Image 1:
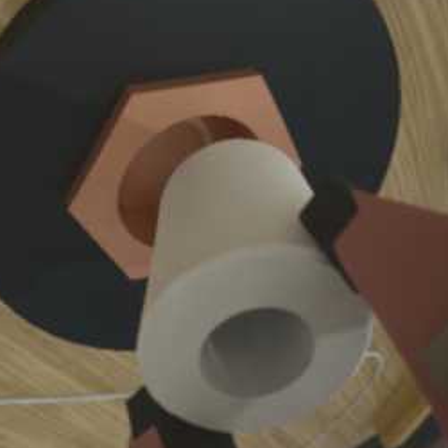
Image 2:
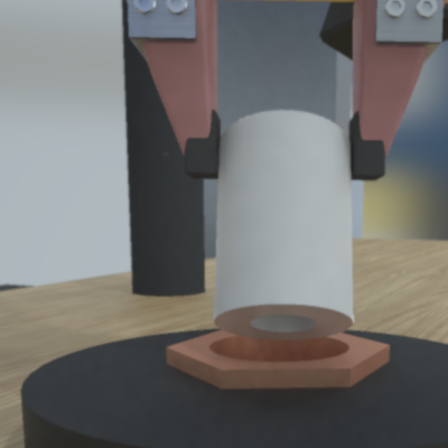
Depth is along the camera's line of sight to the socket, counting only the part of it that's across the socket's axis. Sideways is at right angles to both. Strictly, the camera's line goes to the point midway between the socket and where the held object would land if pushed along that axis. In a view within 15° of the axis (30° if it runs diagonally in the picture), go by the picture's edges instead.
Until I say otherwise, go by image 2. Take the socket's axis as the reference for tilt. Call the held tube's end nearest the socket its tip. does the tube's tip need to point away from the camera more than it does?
yes
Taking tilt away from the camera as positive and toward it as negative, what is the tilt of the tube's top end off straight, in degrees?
+25°
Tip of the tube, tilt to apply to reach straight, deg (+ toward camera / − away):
-25°
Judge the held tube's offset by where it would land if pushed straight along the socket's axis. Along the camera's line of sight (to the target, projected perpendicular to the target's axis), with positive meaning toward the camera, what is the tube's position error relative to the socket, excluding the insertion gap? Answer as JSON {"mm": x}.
{"mm": 9}
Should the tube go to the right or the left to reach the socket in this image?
The left
